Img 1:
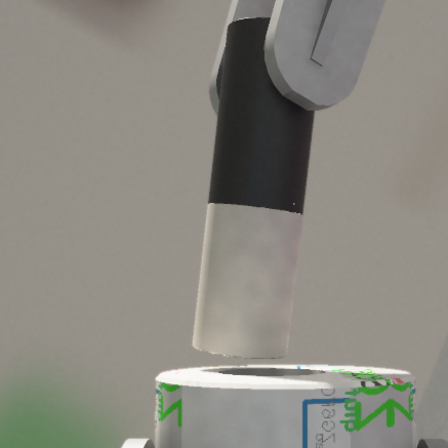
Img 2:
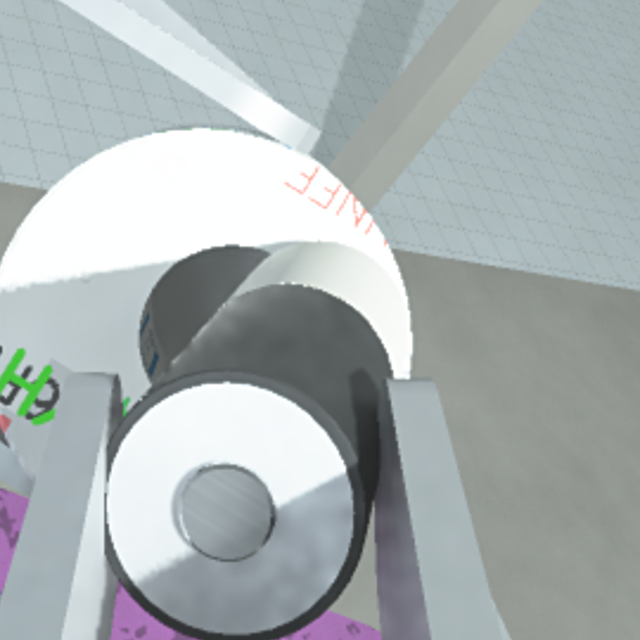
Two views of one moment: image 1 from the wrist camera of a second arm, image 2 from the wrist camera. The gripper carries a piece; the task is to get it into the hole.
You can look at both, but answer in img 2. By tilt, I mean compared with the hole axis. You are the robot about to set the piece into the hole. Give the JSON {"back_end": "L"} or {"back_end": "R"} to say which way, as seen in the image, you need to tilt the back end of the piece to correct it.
{"back_end": "R"}

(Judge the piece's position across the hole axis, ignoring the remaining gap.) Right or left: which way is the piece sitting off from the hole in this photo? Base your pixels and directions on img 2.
right

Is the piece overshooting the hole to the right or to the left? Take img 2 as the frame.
right

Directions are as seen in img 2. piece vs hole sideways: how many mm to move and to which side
11 mm, left

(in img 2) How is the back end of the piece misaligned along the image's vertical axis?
Tilted down

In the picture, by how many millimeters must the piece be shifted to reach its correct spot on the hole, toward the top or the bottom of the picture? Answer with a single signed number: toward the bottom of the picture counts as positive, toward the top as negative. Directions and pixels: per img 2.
+2 mm
